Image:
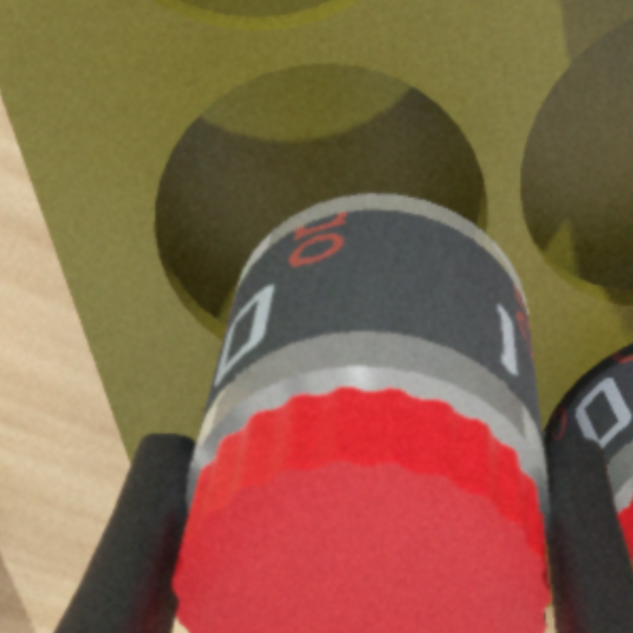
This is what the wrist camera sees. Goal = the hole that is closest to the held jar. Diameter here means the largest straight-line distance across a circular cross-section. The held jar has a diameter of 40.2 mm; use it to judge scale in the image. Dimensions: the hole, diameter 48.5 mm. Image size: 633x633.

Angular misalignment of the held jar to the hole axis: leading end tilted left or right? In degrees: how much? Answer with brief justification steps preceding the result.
Leading end at (381, 322)
50 mm back along its center line: (364, 574)
If it were straight, that would be at (447, 571)
The difference has a component of 81.3 px left
At about 9.51 px/mm, that's 81.3 / 9.51 = 8.5 mm
Its rear end leans asin(8.5 / 50) = 10° that way, so its leading end points right
=> 10° right

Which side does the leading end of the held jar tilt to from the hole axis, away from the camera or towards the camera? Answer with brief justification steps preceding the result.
If it were straight, the held jar would be seen about 33° from end-on
It's seen about 32° from end-on
Its rear end leans 33 - 32 = 1° towards the camera, so its leading end points away from the camera
=> Away

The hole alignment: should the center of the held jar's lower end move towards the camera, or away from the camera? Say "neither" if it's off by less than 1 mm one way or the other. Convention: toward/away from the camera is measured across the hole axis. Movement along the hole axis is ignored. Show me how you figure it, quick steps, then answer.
Leading end at (381, 322), hole at (325, 228)
Gap along the axis ≈ 18.2 mm
Pushed straight in, it lands at (364, 258)
Its miss has a component of 37.6 px away from the camera
Scale that way ≈ 6.08 px/mm
Offset = 37.6 / 6.08 = 6.2 mm
=> Towards
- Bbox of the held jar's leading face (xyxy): [249, 201, 511, 427]
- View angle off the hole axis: 28°
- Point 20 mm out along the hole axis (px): (340, 298)
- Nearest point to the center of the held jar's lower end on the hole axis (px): (339, 292)
